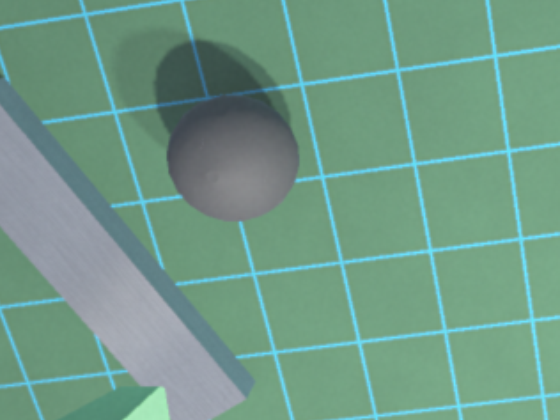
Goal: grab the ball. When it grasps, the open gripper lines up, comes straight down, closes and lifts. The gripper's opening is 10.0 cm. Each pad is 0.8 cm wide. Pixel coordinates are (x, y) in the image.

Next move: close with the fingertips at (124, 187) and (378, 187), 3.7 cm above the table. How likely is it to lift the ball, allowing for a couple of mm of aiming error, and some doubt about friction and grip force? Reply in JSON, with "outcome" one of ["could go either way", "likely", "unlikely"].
{"outcome": "could go either way"}
